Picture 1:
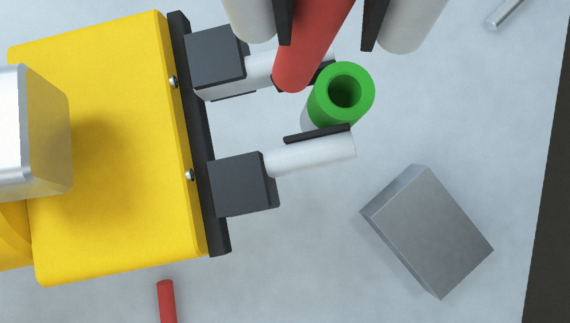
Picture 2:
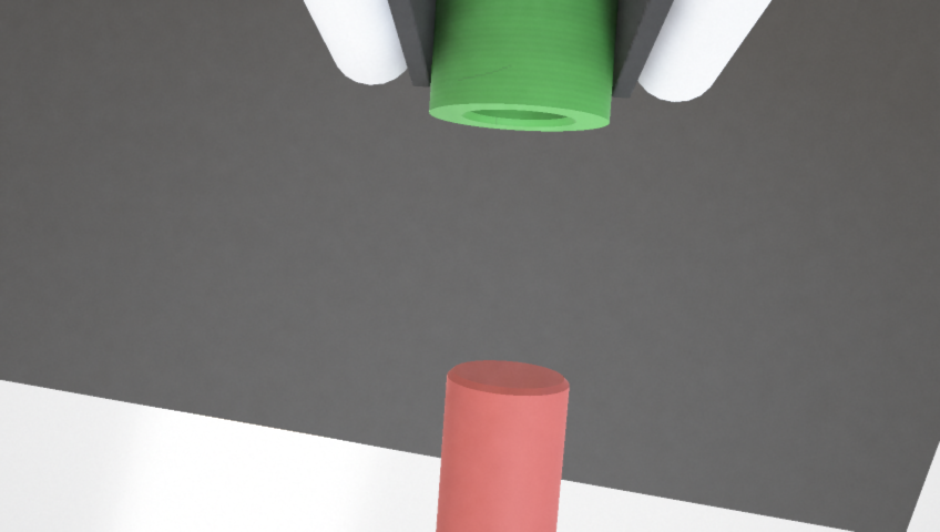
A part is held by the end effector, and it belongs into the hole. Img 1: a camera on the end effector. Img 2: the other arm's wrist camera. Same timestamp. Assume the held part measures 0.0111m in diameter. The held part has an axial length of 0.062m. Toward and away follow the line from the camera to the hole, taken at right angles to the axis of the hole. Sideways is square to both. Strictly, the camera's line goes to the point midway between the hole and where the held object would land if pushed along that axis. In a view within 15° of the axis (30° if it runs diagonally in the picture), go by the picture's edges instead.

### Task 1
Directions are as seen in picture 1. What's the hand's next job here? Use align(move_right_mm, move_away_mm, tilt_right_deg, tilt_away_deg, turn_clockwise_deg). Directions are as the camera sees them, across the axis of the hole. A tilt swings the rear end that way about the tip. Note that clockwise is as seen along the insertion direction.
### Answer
align(17.0, 12.4, -2, -1, 0)
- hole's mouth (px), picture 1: (345, 90)
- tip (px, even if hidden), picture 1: (291, 74)
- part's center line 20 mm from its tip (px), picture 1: (302, 47)
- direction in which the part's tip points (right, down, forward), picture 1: [-0.12, 0.13, 0.98]
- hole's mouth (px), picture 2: (518, 118)
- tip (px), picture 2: (508, 373)
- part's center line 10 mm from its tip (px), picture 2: (499, 480)
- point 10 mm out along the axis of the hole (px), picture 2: (512, 205)
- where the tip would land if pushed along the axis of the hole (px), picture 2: (528, 85)
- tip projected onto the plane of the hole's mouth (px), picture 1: (284, 99)

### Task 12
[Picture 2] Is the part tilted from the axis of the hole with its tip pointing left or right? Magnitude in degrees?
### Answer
1° right

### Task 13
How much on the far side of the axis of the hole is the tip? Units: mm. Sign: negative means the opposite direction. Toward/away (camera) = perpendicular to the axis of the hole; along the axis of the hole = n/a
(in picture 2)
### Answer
-21.0
